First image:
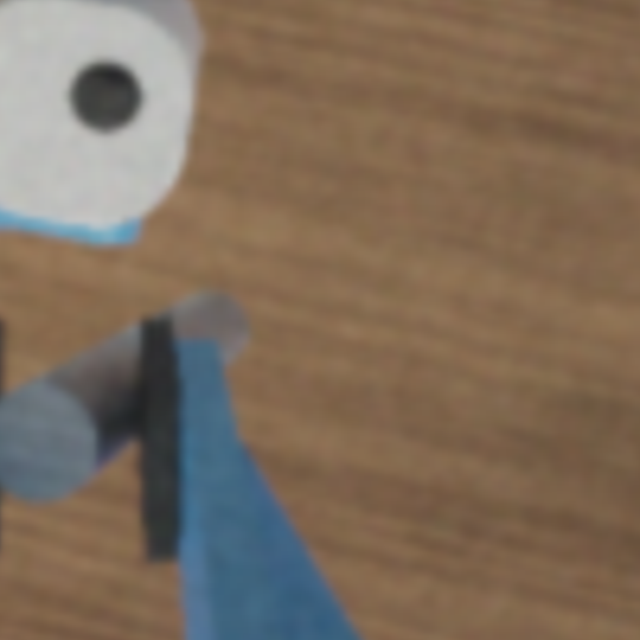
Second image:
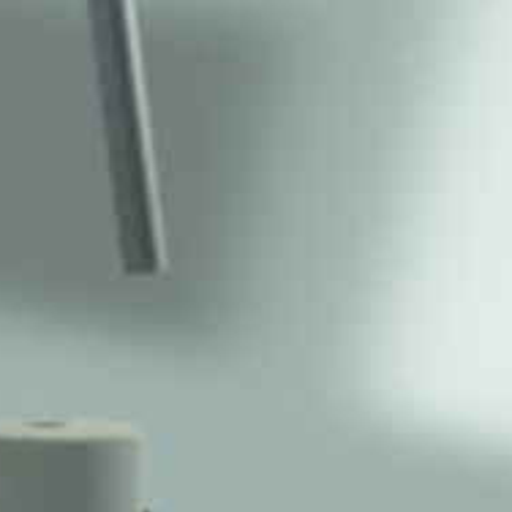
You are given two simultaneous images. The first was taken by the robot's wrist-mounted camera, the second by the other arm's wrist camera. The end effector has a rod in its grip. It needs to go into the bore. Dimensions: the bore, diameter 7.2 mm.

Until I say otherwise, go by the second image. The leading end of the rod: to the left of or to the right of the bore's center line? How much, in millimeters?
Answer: 14 mm right
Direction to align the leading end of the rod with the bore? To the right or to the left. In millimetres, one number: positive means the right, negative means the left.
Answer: -14
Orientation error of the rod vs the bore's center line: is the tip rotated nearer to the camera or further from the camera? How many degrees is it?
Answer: 8.4° further
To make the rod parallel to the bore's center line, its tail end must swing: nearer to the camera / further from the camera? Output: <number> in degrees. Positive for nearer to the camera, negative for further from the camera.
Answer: -8.4
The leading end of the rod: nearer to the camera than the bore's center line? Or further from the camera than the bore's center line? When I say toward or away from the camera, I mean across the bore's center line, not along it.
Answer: Further
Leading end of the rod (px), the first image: (211, 328)
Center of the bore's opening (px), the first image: (105, 96)
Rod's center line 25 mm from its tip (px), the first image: (169, 355)
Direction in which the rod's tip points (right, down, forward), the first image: [0.27, -0.03, 0.96]
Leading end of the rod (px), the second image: (145, 271)
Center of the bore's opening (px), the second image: (45, 424)
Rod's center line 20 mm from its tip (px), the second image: (127, 135)
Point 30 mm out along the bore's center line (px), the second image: (45, 209)
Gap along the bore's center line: 22 mm
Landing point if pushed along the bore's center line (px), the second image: (143, 415)
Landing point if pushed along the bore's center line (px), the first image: (215, 268)
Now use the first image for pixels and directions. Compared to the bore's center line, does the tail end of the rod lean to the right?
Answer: No
